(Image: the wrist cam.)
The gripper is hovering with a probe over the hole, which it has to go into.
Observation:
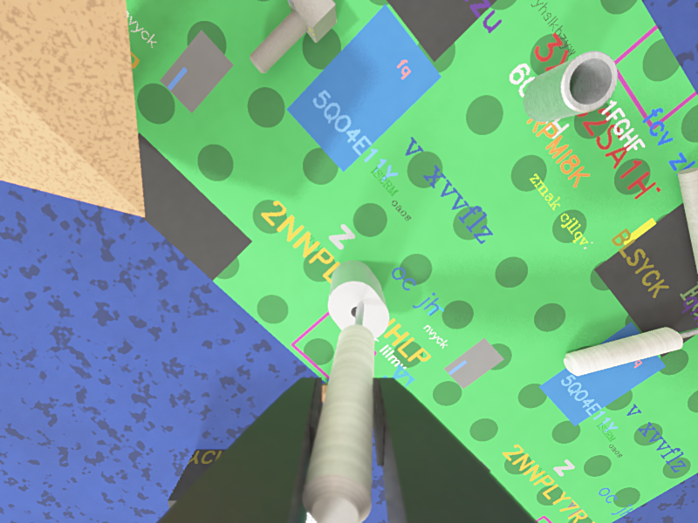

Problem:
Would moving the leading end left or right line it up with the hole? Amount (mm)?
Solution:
left, 2.2 mm

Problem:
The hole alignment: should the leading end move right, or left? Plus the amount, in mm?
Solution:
left, 2.2 mm

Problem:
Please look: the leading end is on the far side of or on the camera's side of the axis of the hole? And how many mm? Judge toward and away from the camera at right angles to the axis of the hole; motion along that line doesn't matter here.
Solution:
camera's side, 4.8 mm

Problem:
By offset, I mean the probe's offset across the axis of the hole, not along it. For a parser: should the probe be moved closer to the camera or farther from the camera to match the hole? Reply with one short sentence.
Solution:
It should be moved farther from the camera.

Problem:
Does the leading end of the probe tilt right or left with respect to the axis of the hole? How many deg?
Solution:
right, 5°

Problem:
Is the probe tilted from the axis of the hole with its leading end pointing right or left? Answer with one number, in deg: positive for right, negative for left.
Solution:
+5

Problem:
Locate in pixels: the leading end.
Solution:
(361, 301)

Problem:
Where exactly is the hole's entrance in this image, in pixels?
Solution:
(357, 312)

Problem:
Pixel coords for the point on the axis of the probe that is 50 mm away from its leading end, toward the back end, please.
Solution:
(351, 377)

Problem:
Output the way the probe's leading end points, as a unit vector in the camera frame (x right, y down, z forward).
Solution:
[0.09, -0.26, 0.96]

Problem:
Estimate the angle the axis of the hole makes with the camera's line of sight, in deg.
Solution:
25°

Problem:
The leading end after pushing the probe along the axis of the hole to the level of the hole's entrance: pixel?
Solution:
(361, 300)
